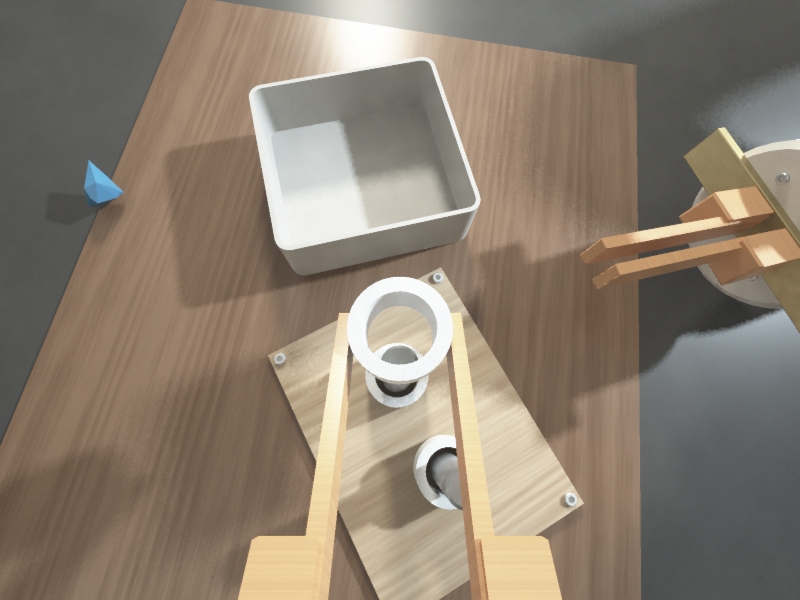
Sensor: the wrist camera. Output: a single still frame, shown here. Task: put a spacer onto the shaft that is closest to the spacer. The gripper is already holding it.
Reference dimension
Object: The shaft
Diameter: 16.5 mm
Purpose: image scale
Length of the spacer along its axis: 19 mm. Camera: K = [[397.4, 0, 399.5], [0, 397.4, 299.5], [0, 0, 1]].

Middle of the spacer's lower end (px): (399, 337)
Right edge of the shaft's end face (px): (415, 364)
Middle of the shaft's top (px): (399, 364)
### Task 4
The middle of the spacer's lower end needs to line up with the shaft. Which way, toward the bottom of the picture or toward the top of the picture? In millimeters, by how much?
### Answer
6.6 mm down
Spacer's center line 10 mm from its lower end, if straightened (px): (400, 331)
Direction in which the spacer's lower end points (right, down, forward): [0.00, 0.26, 0.97]
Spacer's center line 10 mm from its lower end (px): (399, 332)
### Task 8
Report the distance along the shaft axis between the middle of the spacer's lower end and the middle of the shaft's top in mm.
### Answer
Unclear from nearly end-on: about 17 to 35 mm. A look from the side would help.
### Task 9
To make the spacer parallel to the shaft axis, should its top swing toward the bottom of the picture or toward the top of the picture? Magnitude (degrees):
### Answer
1° up
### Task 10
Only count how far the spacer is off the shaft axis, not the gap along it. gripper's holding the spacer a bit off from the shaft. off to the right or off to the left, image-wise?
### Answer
to the left
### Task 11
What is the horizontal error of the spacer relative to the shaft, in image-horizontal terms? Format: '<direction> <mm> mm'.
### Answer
left 0.6 mm
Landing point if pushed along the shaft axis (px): (398, 348)
